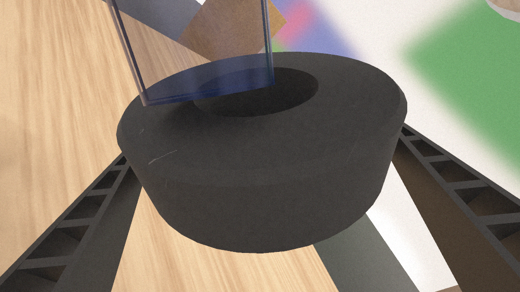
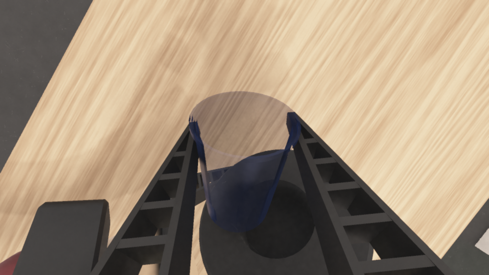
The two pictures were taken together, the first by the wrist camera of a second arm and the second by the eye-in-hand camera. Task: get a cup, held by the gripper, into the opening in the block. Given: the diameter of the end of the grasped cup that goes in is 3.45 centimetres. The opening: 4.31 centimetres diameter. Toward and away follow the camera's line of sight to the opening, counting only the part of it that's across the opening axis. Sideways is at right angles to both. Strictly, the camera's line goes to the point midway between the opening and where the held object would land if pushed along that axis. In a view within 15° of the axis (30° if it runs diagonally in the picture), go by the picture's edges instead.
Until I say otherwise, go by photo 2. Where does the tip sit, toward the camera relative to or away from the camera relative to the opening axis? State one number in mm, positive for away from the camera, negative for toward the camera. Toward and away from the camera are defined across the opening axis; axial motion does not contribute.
+13.7
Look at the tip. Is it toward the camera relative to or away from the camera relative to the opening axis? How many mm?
13.7 mm away
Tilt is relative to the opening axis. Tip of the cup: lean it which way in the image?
Right
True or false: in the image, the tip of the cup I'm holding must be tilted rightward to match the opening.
True
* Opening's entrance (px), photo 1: x=255, y=86
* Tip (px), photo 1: x=212, y=93
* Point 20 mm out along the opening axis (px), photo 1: x=247, y=21
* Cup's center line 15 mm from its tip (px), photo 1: x=199, y=33
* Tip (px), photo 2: x=237, y=202
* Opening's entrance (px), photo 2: x=274, y=214
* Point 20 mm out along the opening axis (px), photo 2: x=268, y=198
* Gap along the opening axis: 5.7 mm
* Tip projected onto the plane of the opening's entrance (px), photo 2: x=240, y=206
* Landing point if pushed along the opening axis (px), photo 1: x=216, y=112
